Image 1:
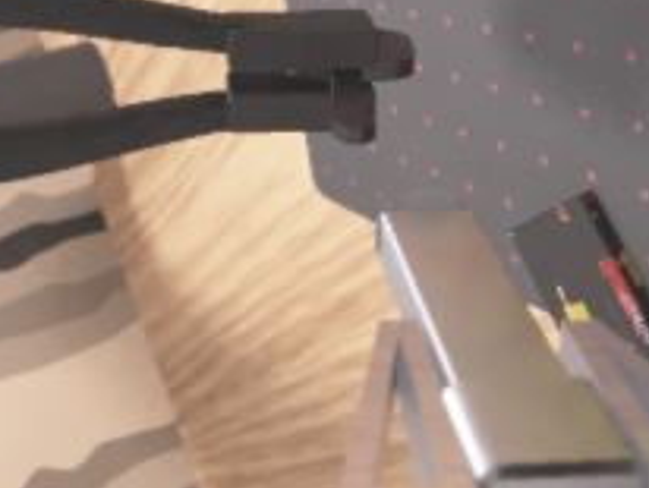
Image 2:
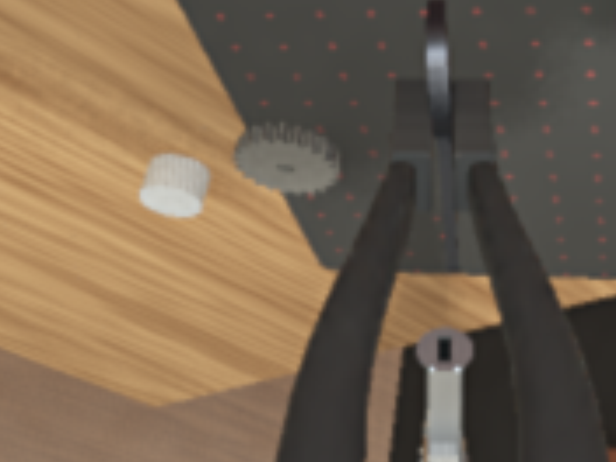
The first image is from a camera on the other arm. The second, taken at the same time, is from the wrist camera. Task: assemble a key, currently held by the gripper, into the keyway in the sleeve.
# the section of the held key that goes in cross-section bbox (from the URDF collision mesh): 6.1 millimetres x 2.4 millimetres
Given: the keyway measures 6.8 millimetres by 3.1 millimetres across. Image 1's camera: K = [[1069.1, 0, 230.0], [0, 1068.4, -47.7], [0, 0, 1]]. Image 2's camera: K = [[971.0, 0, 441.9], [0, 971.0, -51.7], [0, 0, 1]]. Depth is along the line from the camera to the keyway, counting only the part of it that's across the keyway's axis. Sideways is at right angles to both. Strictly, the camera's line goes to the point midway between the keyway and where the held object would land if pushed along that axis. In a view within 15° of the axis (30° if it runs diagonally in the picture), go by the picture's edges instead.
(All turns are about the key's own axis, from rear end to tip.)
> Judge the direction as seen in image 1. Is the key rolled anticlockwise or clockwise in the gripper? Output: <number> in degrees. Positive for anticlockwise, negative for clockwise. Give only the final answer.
0
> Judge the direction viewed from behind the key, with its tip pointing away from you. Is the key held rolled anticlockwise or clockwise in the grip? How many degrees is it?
0 deg
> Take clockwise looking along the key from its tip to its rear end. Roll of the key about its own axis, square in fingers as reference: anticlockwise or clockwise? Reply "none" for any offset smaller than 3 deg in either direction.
none
